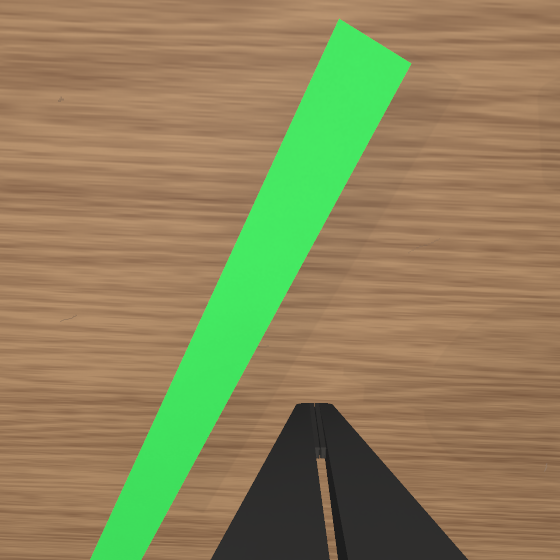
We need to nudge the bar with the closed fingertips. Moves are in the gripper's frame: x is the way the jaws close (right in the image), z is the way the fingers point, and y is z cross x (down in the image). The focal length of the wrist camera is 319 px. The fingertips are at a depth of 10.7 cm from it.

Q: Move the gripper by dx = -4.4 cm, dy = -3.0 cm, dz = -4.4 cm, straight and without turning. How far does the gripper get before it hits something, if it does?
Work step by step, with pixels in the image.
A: Path of the gripper's tip: [313, 407] to [92, 446]
Height above the table: 2.4 cm to 6.8 cm
Nothing is in the way.
Answer: All the way

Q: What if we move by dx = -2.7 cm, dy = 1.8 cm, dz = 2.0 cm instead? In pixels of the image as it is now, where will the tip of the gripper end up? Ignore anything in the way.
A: [242, 408]
